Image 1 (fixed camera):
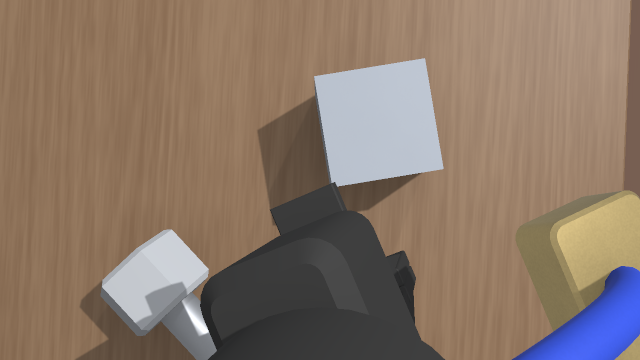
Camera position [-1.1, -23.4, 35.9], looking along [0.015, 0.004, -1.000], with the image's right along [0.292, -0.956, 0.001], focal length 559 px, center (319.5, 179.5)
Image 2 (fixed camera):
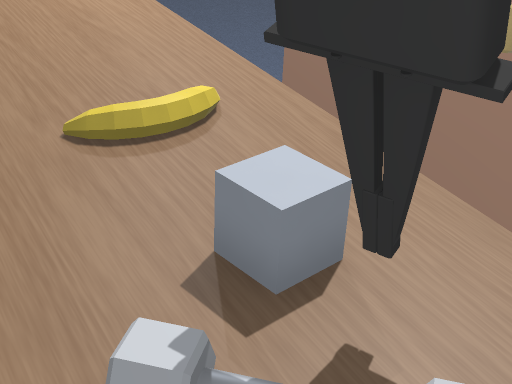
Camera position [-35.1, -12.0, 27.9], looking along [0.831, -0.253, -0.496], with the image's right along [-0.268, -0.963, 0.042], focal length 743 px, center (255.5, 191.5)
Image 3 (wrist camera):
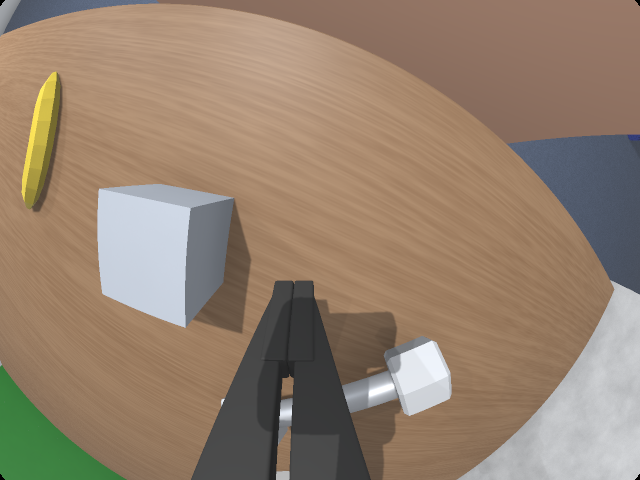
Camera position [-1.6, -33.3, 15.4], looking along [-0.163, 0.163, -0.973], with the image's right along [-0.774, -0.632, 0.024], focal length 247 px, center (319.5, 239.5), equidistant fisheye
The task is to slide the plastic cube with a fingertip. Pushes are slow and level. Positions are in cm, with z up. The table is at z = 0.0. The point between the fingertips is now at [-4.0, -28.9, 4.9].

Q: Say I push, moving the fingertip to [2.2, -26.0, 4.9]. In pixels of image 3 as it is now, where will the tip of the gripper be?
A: [166, 256]

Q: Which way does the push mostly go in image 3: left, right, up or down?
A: left

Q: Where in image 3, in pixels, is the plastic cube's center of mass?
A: [166, 243]

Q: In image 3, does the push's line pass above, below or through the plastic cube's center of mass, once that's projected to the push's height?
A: Through it

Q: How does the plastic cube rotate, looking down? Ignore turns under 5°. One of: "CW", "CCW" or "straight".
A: straight

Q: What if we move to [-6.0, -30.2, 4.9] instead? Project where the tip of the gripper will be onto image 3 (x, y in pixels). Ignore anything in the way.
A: [345, 295]

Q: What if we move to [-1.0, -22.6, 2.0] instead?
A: [205, 310]

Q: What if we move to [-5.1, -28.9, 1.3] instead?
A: [313, 276]
